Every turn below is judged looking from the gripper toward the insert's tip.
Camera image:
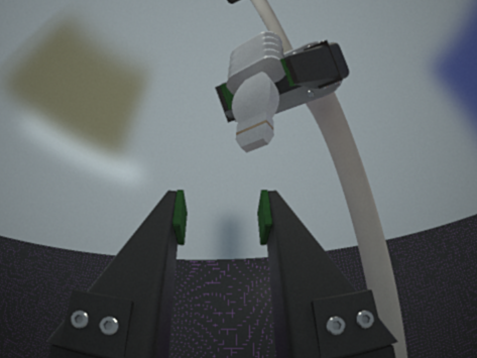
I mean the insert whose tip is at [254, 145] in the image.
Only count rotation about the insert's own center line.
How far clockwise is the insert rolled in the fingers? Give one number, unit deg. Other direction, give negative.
5
